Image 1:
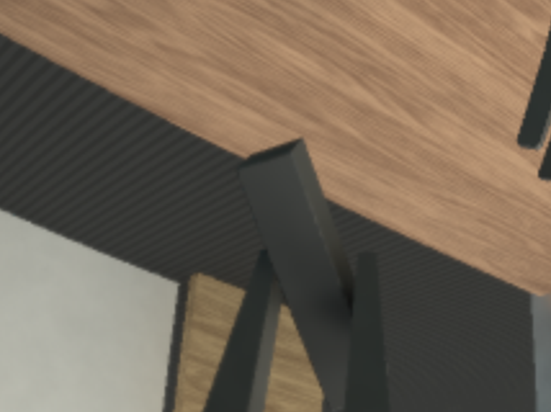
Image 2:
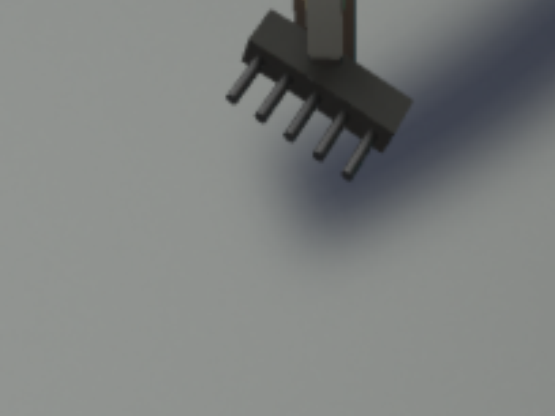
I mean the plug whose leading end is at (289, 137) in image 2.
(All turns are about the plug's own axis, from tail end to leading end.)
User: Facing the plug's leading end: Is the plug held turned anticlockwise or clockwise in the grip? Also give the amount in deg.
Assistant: clockwise, 19 deg
